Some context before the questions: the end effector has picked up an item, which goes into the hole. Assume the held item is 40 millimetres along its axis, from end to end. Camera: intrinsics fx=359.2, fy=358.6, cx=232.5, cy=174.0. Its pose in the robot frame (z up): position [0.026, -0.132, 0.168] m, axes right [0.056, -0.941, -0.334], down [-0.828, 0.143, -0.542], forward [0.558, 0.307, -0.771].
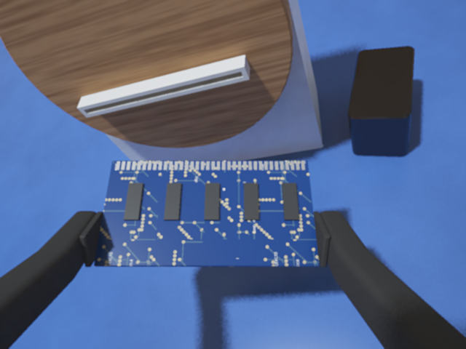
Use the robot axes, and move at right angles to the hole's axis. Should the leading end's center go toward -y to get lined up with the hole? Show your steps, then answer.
Move to the right ≈ -25.2 mm, along [0.00, -0.84, -0.54]
Move away from the viewer ≈ 2.2 mm, along [0.00, 0.54, -0.84]
y: -25.2 × -0.84 + 2.2 × 0.54 = 22.4 mm
Final answer: No

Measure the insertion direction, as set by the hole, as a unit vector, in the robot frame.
[1.00, 0.00, 0.00]

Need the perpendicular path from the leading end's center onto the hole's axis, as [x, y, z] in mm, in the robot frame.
[0.0, 22.3, 11.8]

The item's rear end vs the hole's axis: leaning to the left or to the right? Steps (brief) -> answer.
Leading end at (210, 161)
30 mm back along its center line: (207, 237)
If it were straight, that would be at (201, 233)
The difference has a component of 7.1 px to the right
At about 2.92 px/mm, that's 7.1 / 2.92 = 2.4 mm
Its rear end leans asin(2.4 / 30) = 5° that way, so its leading end points to the left
Final answer: Right

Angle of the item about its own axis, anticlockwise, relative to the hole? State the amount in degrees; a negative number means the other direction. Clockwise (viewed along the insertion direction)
-20

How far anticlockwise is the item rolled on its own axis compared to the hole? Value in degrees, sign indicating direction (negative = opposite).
-20

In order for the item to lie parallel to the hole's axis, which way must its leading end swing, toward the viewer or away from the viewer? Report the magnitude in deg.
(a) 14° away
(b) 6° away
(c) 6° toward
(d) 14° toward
b

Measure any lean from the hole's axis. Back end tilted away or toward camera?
away

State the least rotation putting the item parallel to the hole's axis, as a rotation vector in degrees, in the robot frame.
[0, 7, -1]

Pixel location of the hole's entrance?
(157, 94)

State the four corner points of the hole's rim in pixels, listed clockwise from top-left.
(84, 109), (239, 71), (242, 77), (88, 113)

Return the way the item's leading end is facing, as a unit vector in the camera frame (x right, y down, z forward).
[0.00, -0.89, 0.46]

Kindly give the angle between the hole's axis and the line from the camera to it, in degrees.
46°

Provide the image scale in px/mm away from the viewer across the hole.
1.7

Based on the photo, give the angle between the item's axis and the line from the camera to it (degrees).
61°

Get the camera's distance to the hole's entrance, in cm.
16.0 cm

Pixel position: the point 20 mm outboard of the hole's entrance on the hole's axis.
(149, 130)

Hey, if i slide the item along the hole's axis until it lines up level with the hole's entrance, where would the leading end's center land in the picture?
(216, 103)

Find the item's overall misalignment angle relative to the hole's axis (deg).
7°
